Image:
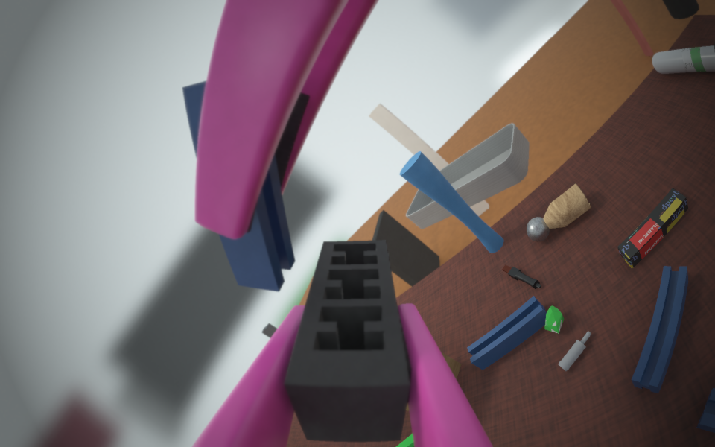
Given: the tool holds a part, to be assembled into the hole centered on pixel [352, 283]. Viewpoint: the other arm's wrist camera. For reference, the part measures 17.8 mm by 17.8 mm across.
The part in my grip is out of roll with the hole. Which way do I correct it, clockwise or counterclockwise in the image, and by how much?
Counterclockwise, by 9°.
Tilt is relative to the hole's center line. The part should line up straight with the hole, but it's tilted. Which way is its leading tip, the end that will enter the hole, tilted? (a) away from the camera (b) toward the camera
a
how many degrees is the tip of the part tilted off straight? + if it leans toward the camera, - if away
-10°
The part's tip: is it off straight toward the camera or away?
Away, by 10°.
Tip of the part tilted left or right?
Right
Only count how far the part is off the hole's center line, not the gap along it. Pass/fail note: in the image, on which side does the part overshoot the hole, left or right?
Left
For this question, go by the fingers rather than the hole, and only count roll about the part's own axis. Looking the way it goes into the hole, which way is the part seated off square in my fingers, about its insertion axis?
Clockwise
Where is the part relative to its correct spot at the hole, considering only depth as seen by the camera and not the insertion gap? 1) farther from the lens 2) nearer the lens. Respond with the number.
1
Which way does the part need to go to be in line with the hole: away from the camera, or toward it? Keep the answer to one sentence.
It needs to go toward the camera.
